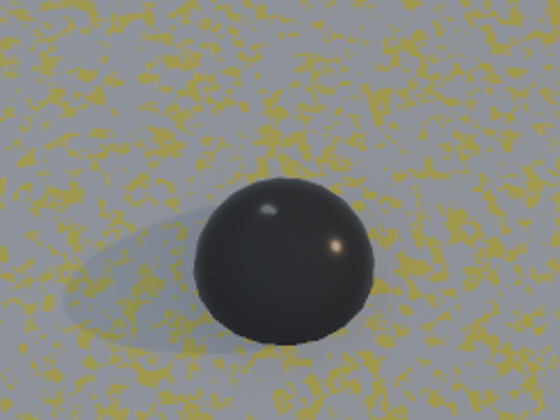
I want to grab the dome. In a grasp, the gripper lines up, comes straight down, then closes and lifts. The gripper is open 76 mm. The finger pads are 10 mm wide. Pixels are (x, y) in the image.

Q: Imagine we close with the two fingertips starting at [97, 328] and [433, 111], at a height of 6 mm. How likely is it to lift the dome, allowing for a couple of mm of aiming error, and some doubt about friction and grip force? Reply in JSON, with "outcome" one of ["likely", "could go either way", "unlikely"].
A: {"outcome": "could go either way"}
